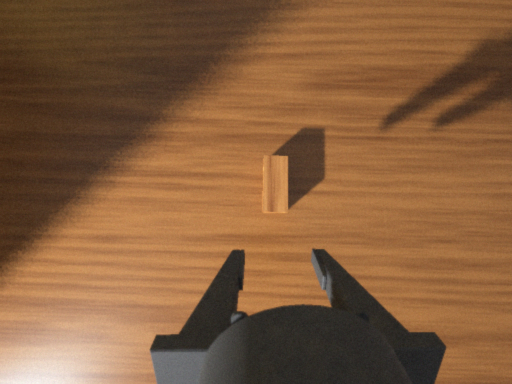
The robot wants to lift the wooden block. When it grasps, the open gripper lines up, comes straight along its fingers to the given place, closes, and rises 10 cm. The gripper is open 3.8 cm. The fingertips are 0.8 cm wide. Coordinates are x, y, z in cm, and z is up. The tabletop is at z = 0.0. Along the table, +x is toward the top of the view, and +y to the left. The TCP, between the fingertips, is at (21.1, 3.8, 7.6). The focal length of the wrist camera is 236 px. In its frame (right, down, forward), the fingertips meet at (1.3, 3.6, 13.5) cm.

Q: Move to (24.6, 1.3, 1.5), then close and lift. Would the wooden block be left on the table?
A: Yes

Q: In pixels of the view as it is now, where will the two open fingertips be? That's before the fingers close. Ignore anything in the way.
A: (279, 201) and (324, 201)

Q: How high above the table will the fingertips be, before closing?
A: 1.5 cm
